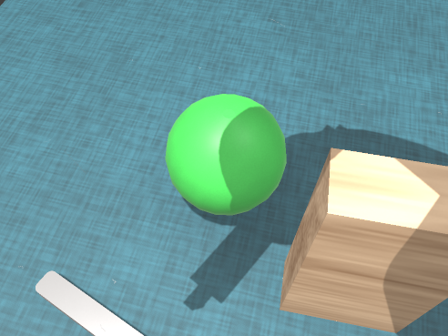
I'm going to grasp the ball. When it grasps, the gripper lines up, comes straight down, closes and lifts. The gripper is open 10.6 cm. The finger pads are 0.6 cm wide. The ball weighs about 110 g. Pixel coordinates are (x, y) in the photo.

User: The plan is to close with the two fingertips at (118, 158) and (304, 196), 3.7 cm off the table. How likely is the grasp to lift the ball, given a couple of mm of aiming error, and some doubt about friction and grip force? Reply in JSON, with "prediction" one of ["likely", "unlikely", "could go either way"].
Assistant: {"prediction": "could go either way"}
